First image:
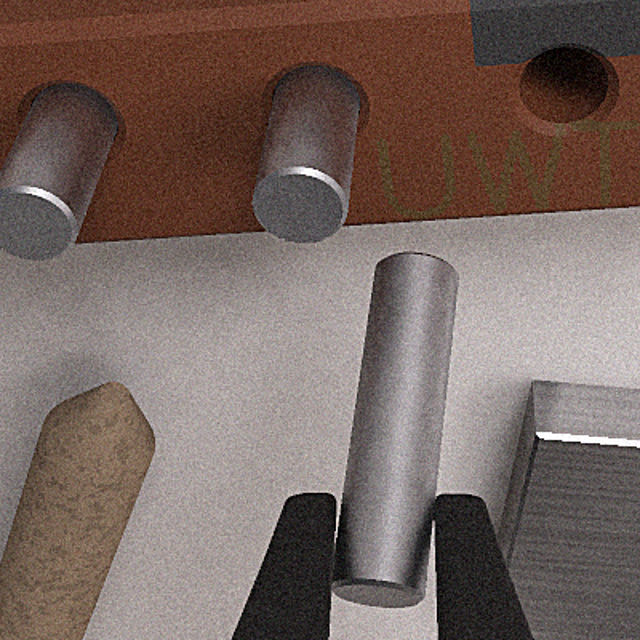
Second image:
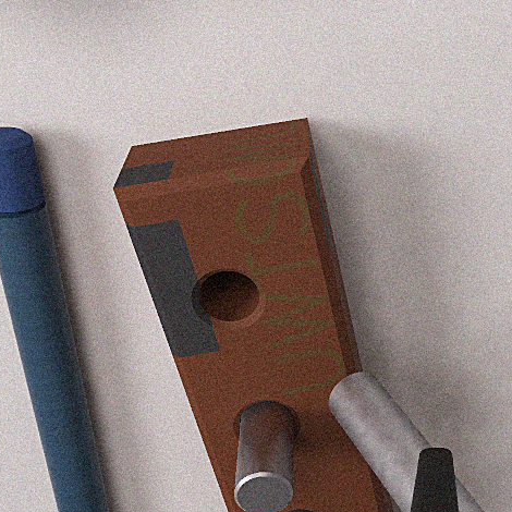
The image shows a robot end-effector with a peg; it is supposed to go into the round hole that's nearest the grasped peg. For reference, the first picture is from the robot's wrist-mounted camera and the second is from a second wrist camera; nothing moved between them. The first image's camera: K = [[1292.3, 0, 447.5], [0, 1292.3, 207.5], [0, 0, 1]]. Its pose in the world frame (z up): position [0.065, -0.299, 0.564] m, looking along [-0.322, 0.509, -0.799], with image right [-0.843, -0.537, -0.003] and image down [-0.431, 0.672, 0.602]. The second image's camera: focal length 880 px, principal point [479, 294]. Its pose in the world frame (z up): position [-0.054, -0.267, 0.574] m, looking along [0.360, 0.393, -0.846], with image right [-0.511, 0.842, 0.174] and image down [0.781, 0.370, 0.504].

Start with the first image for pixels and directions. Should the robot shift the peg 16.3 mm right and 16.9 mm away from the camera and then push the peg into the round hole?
No. That move goes the wrong way. Tilt the peg's rear end 6.6 deg right and 22.3 deg towards the camera, pivoting on its tip. Shift the peg 16.3 mm right and 16.9 mm towards the camera. Then slide it straight in.
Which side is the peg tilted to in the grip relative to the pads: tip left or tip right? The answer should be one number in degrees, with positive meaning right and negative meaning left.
+6.2
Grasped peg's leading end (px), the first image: [417, 270]
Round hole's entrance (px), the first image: [564, 91]
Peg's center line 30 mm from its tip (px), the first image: [382, 546]
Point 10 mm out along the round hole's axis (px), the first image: [571, 145]
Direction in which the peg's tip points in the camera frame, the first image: [0.10, -0.86, 0.50]
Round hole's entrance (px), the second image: [228, 299]
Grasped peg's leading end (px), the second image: [352, 393]
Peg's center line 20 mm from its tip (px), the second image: [412, 471]
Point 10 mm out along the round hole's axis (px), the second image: [224, 334]
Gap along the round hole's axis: 7.9 mm
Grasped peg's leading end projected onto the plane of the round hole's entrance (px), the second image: [350, 365]
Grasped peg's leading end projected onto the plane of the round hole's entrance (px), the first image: [418, 225]
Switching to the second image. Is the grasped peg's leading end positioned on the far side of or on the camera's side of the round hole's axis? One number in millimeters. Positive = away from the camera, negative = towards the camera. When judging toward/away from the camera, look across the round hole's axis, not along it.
+12.8
